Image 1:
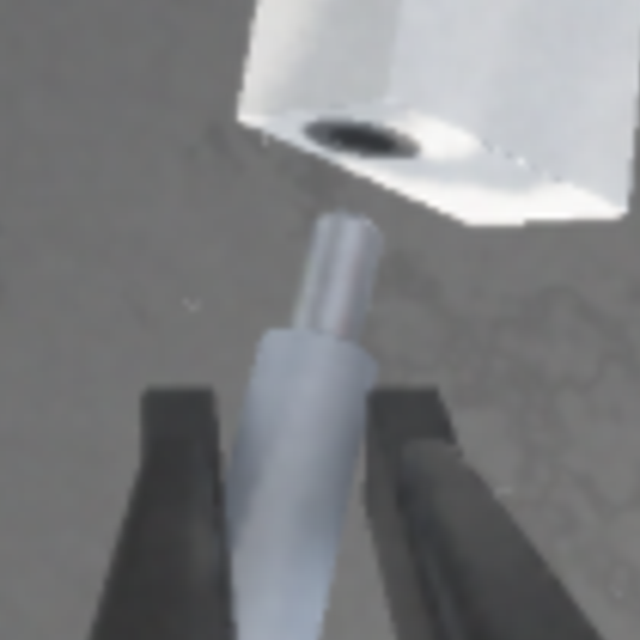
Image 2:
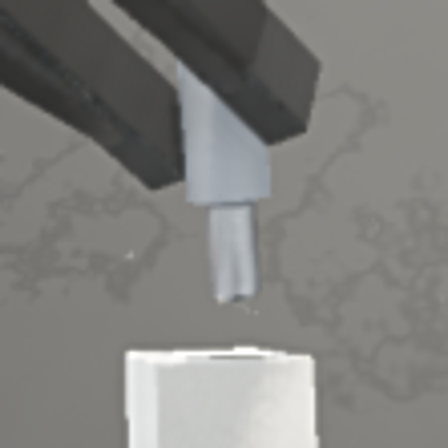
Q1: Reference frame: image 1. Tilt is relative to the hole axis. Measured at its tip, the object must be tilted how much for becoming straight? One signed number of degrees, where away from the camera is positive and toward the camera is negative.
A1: -10.5°

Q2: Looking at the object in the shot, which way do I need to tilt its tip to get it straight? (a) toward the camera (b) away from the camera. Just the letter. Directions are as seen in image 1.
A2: a

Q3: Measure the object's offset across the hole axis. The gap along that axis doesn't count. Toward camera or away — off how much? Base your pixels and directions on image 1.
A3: 1.7 mm away from the camera.

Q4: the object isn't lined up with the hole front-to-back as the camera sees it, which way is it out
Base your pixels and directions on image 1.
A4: back, away from the camera

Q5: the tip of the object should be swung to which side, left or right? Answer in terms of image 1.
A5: left

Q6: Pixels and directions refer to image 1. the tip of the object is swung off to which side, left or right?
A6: right
